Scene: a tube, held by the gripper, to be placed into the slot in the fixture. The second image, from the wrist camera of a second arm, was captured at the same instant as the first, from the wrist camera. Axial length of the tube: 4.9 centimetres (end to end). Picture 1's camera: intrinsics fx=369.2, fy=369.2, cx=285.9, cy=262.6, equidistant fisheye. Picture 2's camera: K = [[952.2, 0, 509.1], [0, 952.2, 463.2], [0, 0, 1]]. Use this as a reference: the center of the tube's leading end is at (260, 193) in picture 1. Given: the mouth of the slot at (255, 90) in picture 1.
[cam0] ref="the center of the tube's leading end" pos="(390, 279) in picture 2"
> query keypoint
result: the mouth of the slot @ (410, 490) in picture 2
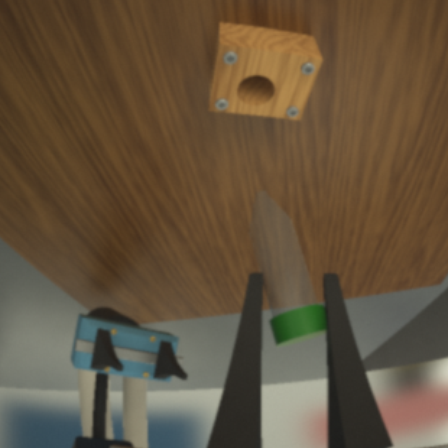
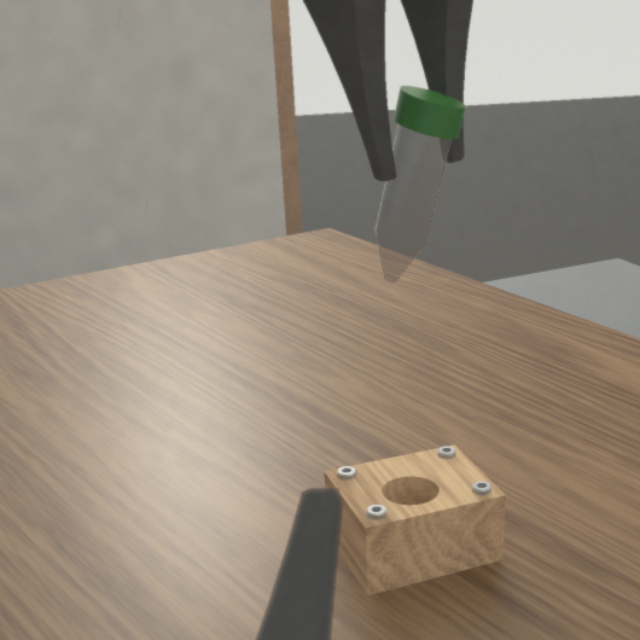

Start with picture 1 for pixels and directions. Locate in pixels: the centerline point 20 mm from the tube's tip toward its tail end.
(276, 247)

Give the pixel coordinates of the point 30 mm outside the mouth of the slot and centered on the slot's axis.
(261, 132)

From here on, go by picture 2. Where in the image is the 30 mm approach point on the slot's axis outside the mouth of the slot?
(409, 400)

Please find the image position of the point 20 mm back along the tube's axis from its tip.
(406, 209)

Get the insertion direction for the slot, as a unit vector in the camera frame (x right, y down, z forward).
[-0.04, 0.88, 0.48]

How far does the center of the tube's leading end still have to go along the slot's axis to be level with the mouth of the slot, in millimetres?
65.5 mm

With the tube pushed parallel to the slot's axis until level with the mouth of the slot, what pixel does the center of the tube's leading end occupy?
(394, 487)

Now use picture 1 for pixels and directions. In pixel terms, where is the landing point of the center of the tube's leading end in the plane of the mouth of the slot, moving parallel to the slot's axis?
(249, 83)

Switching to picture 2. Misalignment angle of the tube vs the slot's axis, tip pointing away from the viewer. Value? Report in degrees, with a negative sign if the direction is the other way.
3

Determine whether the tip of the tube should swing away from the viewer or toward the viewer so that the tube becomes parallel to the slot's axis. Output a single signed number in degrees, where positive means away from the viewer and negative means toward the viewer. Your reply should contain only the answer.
-3

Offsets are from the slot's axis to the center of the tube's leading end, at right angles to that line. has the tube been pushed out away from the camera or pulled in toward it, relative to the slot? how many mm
pushed out away from the camera, 2.0 mm

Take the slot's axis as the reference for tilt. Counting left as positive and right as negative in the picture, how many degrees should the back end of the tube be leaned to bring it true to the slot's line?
13°

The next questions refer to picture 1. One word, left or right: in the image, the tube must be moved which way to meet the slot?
right

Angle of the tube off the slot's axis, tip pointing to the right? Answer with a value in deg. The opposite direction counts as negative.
-9

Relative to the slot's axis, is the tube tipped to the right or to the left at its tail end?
Right
